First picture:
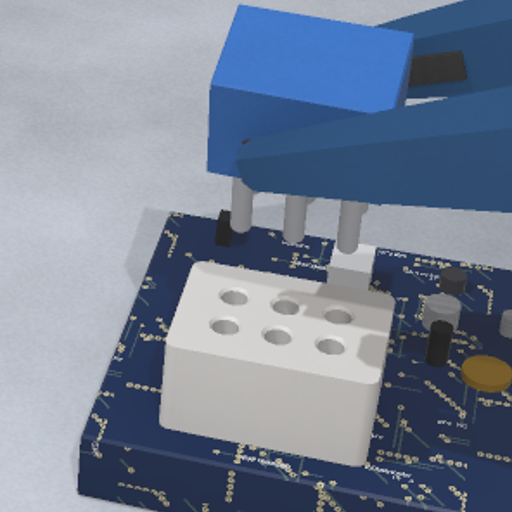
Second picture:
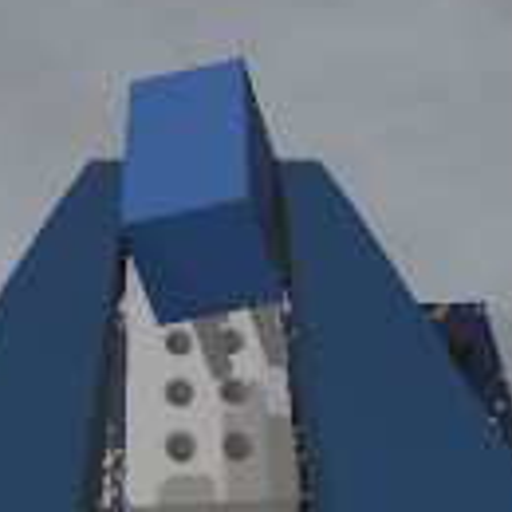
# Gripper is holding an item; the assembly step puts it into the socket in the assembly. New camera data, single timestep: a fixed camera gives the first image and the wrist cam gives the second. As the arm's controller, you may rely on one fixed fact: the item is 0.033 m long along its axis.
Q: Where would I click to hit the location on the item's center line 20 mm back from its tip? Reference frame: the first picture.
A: [307, 122]
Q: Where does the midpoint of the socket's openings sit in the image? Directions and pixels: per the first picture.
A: [282, 319]
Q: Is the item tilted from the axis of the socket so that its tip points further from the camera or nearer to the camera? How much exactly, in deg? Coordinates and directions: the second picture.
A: 1° further
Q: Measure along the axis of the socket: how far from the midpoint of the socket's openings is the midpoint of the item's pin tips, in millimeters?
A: 15.4 mm
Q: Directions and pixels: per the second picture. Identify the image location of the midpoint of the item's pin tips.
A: [247, 310]
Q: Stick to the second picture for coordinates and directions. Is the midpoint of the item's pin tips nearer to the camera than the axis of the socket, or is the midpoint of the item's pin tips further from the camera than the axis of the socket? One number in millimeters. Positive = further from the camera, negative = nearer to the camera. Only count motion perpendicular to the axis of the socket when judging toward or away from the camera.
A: 0.3
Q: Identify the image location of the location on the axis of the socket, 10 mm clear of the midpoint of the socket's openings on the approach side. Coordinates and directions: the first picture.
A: [289, 266]
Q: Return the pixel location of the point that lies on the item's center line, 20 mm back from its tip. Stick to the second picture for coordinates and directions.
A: [210, 206]
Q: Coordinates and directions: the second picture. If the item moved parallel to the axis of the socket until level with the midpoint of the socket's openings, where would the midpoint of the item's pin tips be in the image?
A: [246, 389]
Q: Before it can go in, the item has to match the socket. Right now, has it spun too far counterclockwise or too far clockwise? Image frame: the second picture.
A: clockwise
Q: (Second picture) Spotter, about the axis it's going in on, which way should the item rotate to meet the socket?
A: Counterclockwise
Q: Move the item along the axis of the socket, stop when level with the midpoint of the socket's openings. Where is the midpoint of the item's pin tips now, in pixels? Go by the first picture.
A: [288, 299]
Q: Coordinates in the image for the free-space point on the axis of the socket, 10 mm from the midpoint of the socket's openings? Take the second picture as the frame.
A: [207, 339]
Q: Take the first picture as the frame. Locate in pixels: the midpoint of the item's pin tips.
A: [299, 216]
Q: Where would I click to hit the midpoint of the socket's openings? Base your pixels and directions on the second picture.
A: [207, 390]
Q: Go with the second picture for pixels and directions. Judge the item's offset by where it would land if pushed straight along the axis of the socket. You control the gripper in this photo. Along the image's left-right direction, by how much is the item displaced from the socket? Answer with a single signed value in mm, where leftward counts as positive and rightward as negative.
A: -5.7 mm
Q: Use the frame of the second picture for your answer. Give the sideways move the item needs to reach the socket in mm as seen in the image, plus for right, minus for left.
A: -5.7 mm
